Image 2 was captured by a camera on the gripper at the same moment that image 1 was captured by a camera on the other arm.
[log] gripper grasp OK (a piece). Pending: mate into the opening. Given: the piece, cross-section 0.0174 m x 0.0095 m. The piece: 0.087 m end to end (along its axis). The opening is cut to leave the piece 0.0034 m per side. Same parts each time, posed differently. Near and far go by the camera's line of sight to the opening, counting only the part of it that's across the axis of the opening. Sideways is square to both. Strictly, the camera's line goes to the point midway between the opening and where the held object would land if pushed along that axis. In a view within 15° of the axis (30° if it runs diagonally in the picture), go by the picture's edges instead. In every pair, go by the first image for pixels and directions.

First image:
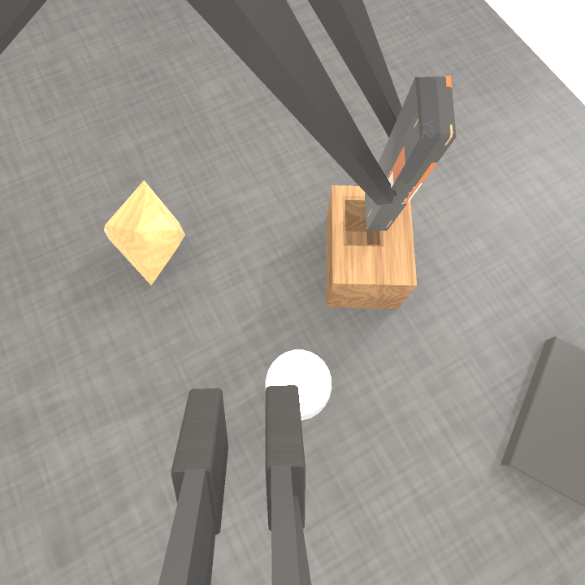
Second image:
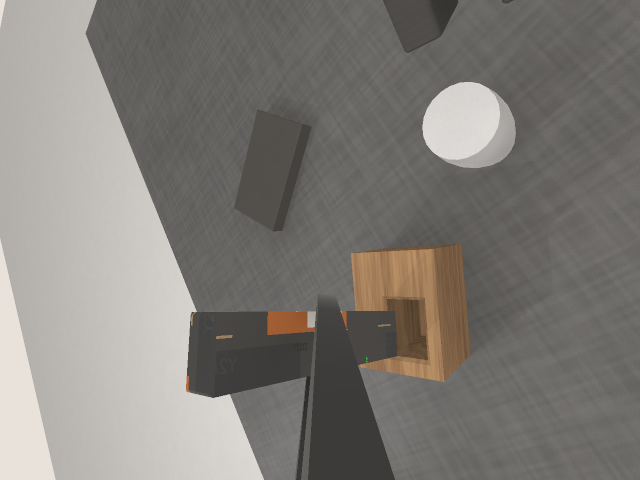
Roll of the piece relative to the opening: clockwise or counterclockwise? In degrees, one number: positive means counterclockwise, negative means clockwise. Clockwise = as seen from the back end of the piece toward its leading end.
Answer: 3
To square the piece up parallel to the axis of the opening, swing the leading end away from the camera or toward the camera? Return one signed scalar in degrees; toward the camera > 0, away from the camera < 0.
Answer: 11
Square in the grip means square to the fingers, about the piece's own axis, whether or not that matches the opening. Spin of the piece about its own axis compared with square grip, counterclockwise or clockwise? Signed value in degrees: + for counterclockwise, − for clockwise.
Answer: 23
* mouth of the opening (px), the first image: (362, 220)

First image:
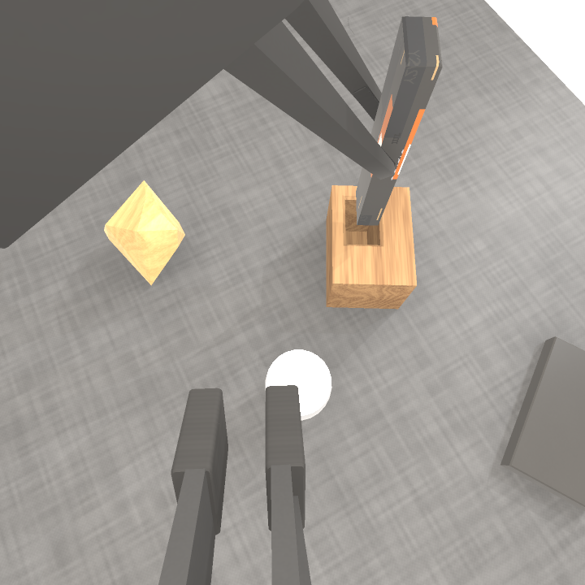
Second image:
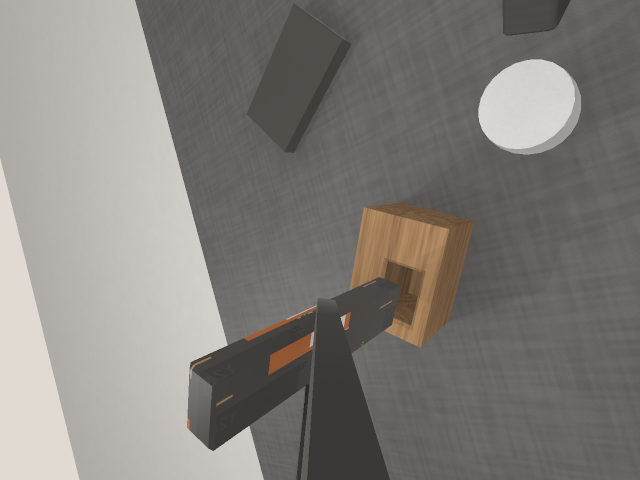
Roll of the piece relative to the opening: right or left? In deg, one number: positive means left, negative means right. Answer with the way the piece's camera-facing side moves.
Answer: 0
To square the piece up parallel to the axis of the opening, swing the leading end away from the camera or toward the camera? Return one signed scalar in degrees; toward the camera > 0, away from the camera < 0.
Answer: 0
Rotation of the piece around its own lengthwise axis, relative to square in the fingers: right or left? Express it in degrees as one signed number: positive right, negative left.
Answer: 0
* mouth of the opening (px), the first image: (362, 220)

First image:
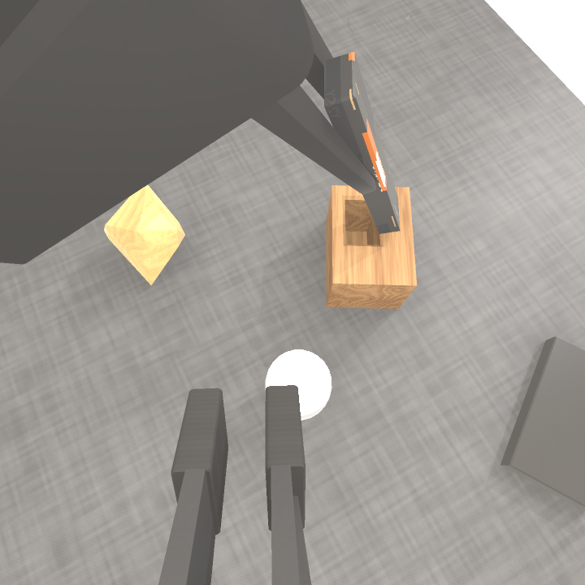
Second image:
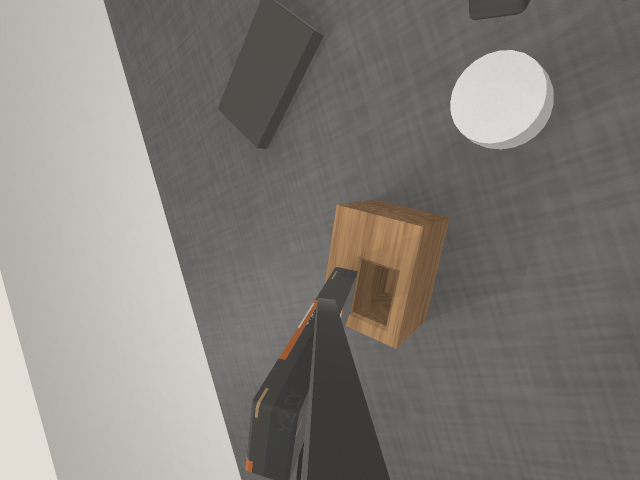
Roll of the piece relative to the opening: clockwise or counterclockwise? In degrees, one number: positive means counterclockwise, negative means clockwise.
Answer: 0
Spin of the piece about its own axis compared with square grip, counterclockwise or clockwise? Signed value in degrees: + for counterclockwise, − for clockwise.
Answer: 0
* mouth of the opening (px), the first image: (362, 220)

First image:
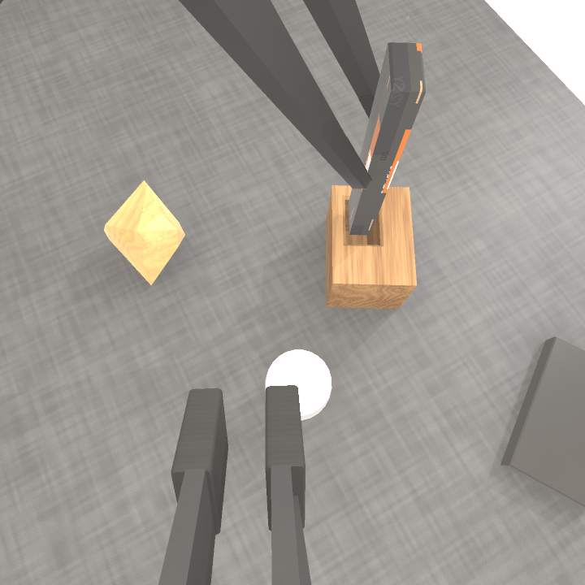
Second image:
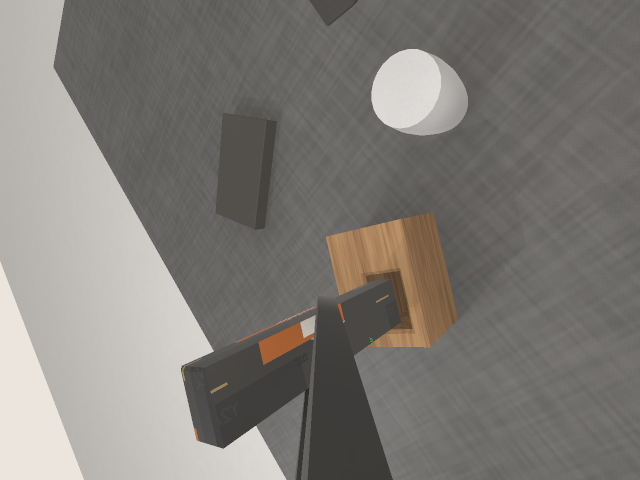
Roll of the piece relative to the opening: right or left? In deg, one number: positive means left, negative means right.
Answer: 0
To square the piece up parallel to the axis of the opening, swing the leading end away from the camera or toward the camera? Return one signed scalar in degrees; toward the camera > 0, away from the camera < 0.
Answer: 0
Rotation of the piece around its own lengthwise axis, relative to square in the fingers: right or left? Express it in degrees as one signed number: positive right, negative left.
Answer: 26
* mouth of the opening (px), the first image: (362, 220)

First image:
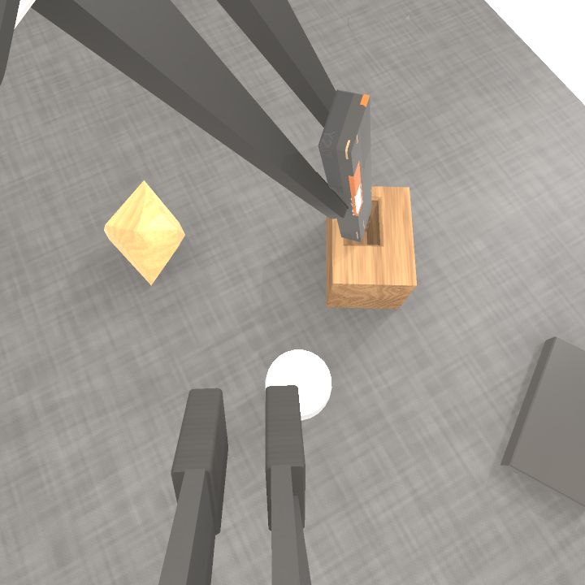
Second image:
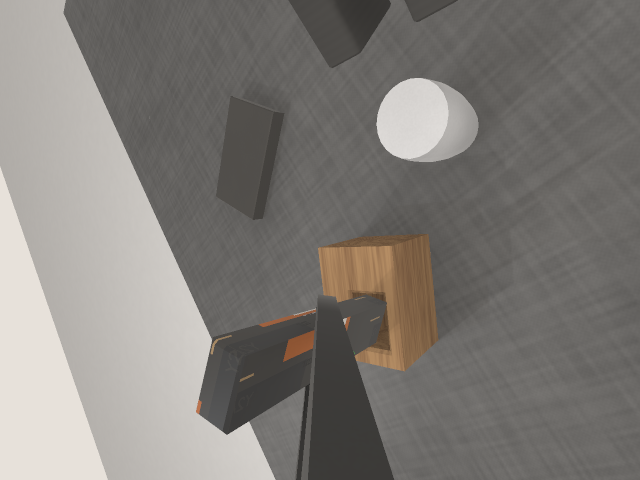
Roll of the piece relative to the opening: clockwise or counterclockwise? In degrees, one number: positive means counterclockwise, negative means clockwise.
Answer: -18
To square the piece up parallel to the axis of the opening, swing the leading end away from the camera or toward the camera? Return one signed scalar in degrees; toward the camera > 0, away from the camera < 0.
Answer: 12
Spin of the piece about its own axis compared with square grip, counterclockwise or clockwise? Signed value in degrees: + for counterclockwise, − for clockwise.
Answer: -1
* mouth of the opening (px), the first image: (362, 220)
